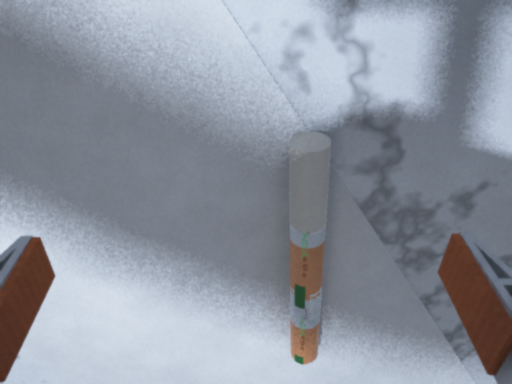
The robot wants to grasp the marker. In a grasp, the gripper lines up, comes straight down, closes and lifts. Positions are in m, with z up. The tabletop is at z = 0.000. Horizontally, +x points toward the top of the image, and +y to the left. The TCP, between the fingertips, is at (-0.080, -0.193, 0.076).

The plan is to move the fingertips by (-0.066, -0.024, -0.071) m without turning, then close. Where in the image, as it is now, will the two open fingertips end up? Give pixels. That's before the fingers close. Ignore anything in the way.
(194, 248) and (401, 246)

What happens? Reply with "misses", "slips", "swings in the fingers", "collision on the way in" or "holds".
holds
